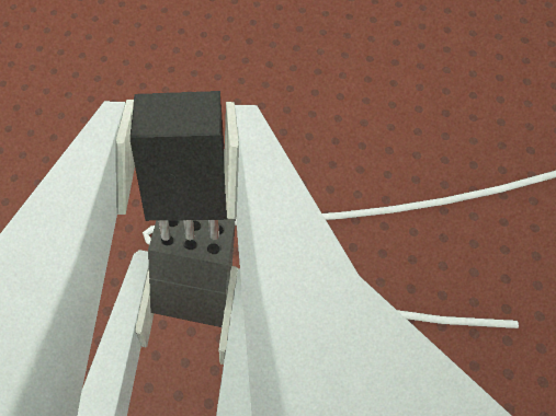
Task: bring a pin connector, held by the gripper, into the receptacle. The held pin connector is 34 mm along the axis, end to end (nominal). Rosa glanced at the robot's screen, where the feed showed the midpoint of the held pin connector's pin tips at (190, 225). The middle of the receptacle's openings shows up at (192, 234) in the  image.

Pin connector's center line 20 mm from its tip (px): (182, 163)
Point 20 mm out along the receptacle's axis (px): (193, 172)
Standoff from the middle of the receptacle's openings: 6.6 mm
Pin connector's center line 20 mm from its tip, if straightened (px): (191, 161)
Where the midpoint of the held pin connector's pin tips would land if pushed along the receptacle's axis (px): (190, 244)

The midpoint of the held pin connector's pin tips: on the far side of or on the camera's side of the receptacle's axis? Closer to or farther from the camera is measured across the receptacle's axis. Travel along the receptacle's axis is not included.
Camera's side

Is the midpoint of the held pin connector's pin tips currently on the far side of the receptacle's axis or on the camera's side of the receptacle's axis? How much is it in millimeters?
2.8 mm to the camera's side

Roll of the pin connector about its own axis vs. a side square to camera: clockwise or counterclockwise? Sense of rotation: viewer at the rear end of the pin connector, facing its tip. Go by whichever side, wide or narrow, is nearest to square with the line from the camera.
Clockwise

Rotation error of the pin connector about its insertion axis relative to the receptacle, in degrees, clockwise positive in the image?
-10

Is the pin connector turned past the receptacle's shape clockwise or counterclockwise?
counterclockwise

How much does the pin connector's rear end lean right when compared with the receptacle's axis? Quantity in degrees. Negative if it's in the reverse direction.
-5

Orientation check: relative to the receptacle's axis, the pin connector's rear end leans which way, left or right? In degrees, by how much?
5° left

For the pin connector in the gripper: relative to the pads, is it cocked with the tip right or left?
Right

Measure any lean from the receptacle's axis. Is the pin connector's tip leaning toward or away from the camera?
It's leaning away from the camera.
